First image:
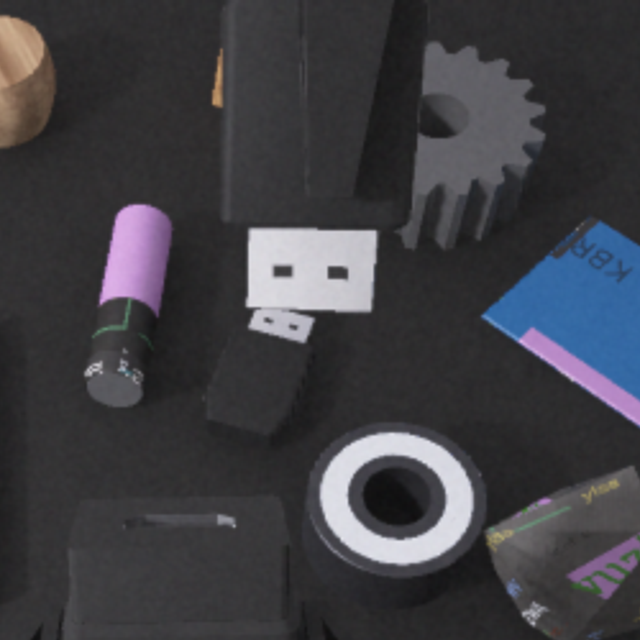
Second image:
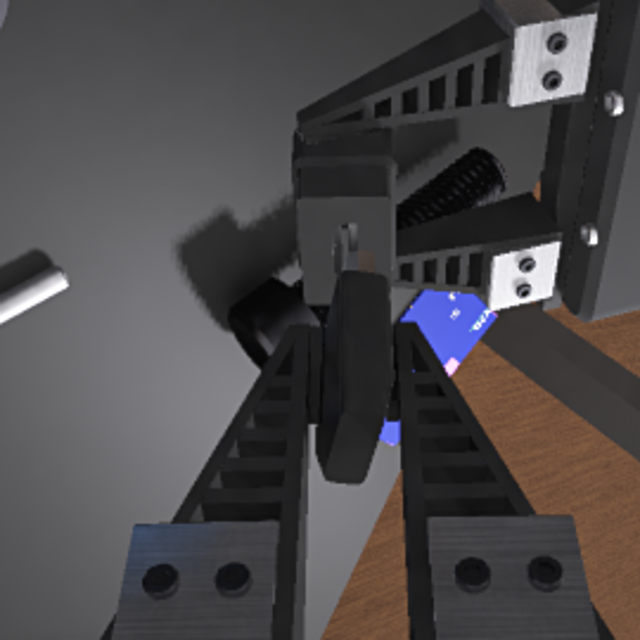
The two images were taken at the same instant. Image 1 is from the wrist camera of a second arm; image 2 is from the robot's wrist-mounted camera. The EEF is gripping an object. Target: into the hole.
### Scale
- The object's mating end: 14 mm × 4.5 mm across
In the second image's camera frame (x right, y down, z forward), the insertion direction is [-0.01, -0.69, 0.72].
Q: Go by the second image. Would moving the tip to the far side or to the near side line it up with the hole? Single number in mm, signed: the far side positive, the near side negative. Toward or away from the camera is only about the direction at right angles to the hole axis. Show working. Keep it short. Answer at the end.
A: The second image: tip at (352, 281), hole at (345, 253)
The first image: tip at (310, 308), hole at (179, 521)
Let g be the gap along the axis, d the offset away from the second image's camera, and s the offset to the right in the second image
s ≈ 1.2 mm
In the second image it looks 4.7 mm out along the axis: 0.64 g + 0.77 d = 4.7
In the first image it looks 24.0 mm out along the axis: 0.93 g + 0.02 d - 0.36 s = 24.0
Solving: g = 26.6 mm, d = -16.0 mm
Answer: 16.0
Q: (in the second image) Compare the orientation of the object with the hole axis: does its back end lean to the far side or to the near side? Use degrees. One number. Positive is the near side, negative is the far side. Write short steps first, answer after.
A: Tip at (352, 281)
30 mm back along its center line: (353, 419)
If it were straight, that would be at (353, 421)
The difference has a component of 2.4 px to the near side
At about 4.58 px/mm, that's 2.4 / 4.58 = 0.5 mm
Its back end leans asin(0.5 / 30) = 1° that way, so its tip points to the far side
Answer: 1
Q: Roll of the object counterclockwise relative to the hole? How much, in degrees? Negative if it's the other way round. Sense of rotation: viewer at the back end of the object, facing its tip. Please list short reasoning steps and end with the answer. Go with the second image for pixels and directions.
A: Across its tip, its midline runs from (338, 279) to (365, 283)
Matched to the hole, that would run from (338, 282) to (365, 281)
So it's rolled about 13° clockwise
Answer: -13
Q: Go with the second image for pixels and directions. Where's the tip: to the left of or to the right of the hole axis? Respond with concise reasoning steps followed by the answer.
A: Tip at (352, 281), hole at (345, 253)
Gap along the axis ≈ 26.5 mm
Pushed straight in, it lands at (351, 187)
Its miss has a component of 6.1 px right
Scale that way ≈ 5.24 px/mm
Offset = 6.1 / 5.24 = 1.2 mm
Answer: Right
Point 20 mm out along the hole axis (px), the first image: (175, 364)
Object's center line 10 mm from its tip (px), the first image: (315, 215)
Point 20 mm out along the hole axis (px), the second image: (345, 323)
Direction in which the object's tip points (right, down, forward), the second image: [-0.01, -0.68, 0.74]
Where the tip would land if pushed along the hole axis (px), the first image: (303, 523)
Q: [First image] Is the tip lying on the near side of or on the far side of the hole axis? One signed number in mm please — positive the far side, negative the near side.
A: -0.8
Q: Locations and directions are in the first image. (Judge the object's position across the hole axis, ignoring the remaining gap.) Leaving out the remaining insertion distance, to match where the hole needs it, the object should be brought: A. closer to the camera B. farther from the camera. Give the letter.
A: B
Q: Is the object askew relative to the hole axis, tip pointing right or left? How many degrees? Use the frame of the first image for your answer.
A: 1 degree left
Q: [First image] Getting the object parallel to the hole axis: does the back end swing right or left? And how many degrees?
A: 1 degree left
